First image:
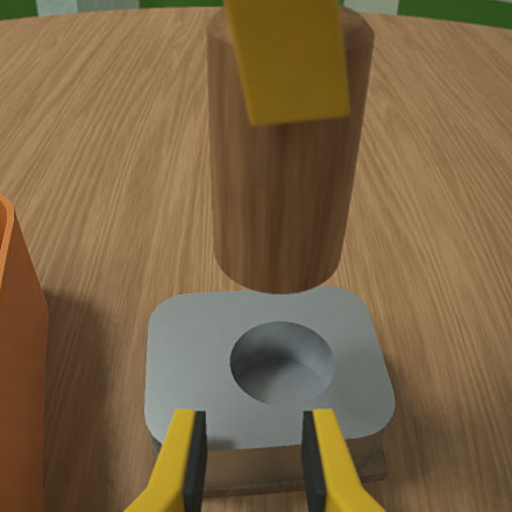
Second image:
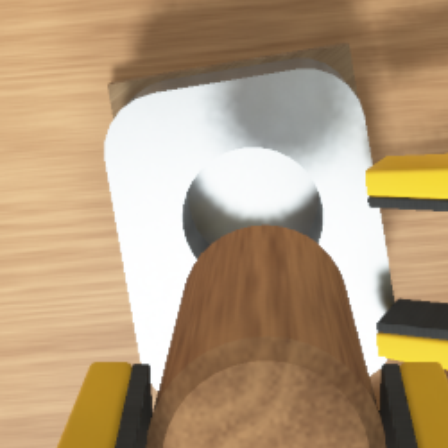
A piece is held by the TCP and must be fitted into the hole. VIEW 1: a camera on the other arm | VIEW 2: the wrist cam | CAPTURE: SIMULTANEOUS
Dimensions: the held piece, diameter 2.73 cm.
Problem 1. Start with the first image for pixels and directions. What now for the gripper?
Move the piece 4 mm right and 3 mm away from the camera. Then guide it straight in.
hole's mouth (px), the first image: (282, 361)
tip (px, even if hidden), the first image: (277, 254)
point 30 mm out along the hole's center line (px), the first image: (290, 287)
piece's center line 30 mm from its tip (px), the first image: (284, 132)
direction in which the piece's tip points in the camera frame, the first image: [-0.02, 0.75, 0.66]
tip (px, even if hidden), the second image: (265, 303)
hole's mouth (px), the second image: (252, 217)
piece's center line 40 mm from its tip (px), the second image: (265, 412)
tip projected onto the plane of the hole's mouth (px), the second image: (264, 234)
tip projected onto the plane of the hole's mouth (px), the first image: (269, 367)
